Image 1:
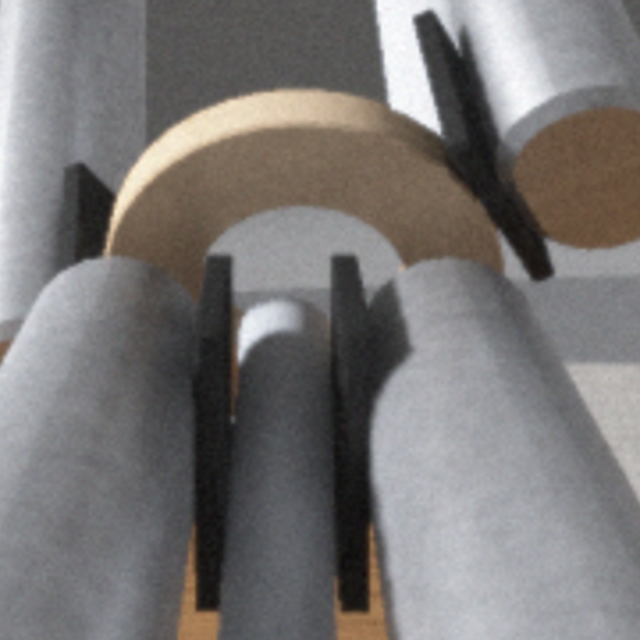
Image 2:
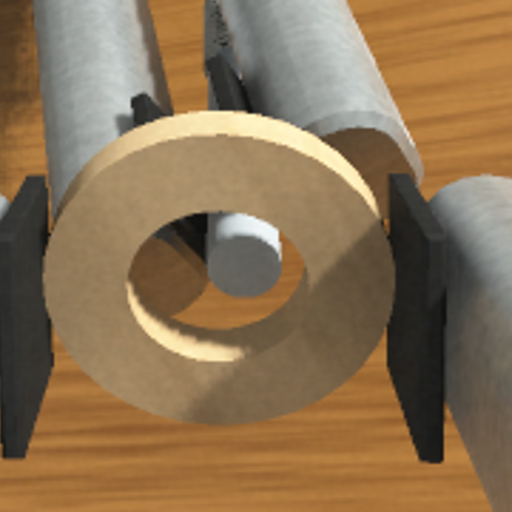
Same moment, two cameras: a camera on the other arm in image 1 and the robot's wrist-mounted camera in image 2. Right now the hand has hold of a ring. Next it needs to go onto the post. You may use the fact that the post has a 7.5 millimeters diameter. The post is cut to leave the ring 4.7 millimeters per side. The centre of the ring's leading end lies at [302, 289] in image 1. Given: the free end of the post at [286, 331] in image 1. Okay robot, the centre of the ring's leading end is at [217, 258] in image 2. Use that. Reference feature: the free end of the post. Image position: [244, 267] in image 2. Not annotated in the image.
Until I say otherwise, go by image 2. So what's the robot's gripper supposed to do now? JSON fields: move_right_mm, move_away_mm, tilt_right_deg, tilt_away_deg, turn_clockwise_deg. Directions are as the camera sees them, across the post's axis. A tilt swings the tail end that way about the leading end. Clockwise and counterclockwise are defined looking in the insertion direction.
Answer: {"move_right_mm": 2.6, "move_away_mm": 2.3, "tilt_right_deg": 0, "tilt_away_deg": 1, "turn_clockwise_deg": 0}
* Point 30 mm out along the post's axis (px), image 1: [292, 125]
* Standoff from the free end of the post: 1.5 mm
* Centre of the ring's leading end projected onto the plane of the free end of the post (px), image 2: [217, 248]
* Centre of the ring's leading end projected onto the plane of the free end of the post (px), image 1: [302, 301]
